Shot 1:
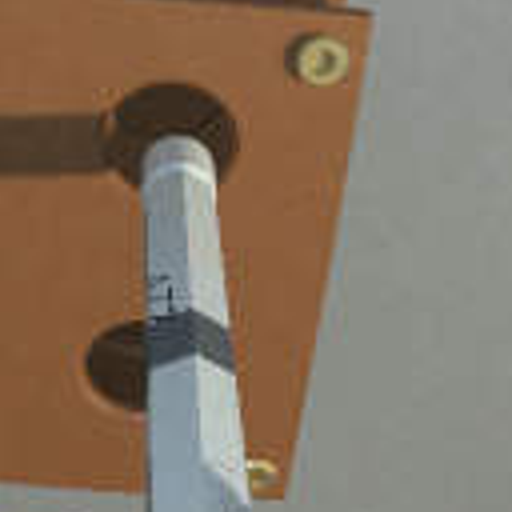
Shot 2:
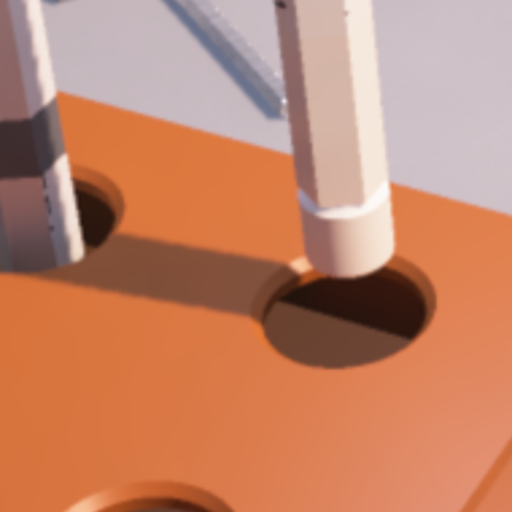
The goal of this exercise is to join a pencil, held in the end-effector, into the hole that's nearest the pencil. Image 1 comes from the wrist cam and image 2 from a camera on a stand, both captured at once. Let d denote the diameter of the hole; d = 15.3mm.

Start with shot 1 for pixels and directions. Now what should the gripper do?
It's lined up and straight, so slide it straight in.
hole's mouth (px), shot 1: [167, 144]
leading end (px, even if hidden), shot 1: [177, 164]
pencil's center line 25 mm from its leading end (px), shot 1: [183, 280]
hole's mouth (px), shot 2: [343, 306]
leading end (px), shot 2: [350, 256]
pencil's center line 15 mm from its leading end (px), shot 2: [336, 126]
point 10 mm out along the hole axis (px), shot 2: [335, 223]
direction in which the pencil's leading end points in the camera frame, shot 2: [-0.03, 0.81, 0.58]
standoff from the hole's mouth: 6.0 mm
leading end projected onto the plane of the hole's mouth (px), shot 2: [355, 305]
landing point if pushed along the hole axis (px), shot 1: [175, 141]

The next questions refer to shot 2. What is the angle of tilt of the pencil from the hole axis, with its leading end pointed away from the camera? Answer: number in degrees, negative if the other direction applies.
0
